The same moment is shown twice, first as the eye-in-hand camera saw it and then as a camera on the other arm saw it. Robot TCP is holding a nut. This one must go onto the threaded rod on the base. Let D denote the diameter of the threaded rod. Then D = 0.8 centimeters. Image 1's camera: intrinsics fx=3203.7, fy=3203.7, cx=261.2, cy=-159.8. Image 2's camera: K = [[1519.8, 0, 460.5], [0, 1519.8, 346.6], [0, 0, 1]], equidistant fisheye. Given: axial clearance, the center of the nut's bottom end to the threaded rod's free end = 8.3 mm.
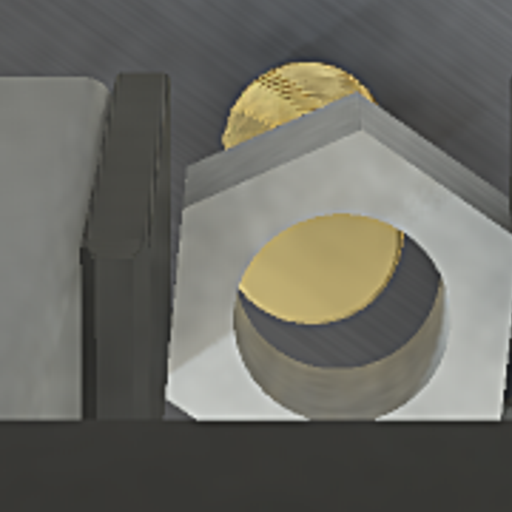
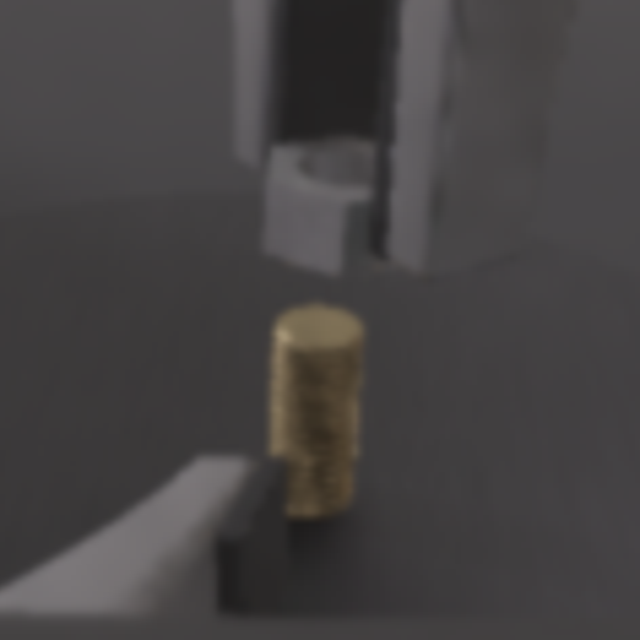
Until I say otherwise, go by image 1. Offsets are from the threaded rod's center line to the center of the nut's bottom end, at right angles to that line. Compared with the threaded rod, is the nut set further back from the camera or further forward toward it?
Further forward

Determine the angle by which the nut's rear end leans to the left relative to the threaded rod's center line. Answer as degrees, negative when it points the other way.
0

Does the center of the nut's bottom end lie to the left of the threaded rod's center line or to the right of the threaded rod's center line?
Right

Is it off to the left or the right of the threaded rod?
right
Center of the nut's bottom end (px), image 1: (337, 269)
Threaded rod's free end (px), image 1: (312, 238)
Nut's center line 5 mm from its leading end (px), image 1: (340, 305)
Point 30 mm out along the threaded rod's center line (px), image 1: (326, 478)
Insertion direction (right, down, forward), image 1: [0.00, -0.14, 0.99]
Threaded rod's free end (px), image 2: (319, 326)
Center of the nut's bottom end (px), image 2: (340, 241)
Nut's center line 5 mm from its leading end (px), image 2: (344, 187)
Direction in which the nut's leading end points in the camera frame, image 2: [-0.10, 0.88, 0.47]
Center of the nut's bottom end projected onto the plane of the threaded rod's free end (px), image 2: (334, 327)
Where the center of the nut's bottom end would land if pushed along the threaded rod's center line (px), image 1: (333, 215)
